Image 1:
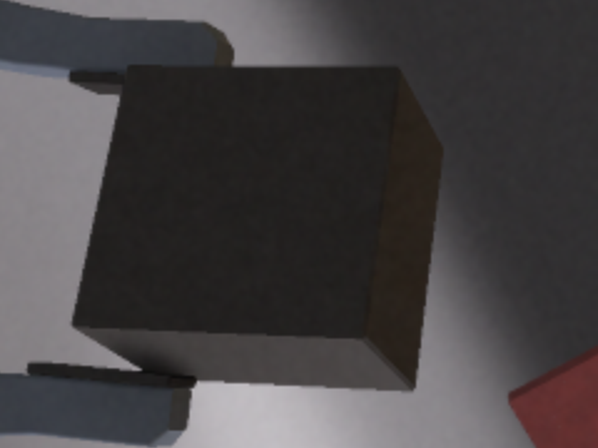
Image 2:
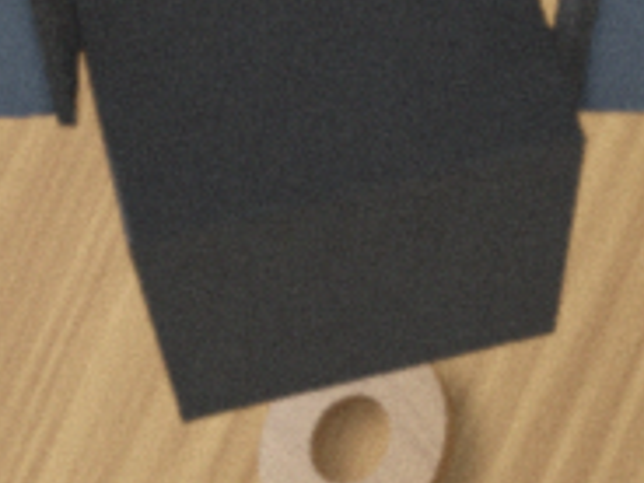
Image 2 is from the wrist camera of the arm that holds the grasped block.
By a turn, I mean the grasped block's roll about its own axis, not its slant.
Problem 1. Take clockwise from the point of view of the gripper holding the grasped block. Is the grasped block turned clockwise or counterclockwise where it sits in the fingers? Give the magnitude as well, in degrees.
13.2° counterclockwise
